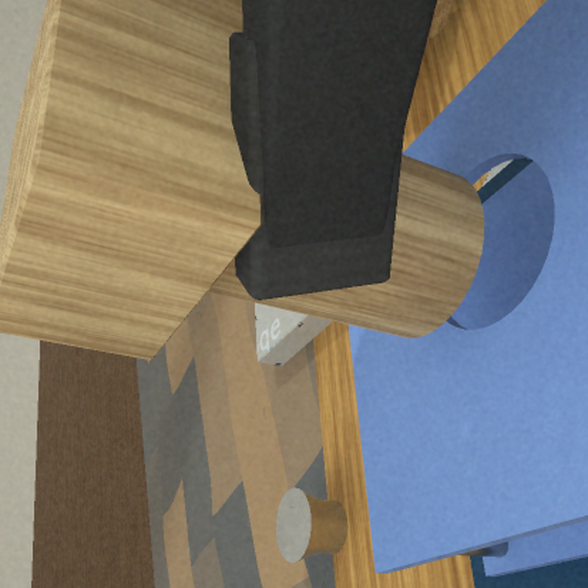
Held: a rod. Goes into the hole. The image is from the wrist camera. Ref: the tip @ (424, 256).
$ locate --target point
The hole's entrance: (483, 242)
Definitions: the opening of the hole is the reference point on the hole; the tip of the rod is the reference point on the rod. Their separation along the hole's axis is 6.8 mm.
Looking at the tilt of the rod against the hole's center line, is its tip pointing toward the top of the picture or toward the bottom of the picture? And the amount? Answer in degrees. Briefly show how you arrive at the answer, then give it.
Tip at (424, 256)
50 mm back along its center line: (155, 176)
If it were straight, that would be at (154, 184)
The difference has a component of 7.8 px toward the top of the picture
At about 6.94 px/mm, that's 7.8 / 6.94 = 1.1 mm
Its back end leans asin(1.1 / 50) = 1° that way, so its tip points toward the bottom of the picture
=> 1° down
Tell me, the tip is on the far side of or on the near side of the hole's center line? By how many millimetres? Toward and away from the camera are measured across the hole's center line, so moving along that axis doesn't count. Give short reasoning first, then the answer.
Tip at (424, 256), hole at (483, 242)
Gap along the axis ≈ 6.8 mm
Pushed straight in, it lands at (454, 264)
Its miss has a component of 20.8 px to the far side
Scale that way ≈ 3.6 px/mm
Offset = 20.8 / 3.6 = 5.8 mm
=> 5.8 mm to the far side
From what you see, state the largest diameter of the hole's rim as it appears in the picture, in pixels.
184
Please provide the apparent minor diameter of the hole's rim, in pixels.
115
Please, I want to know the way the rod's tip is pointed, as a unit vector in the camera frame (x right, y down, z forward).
[0.89, 0.17, 0.43]
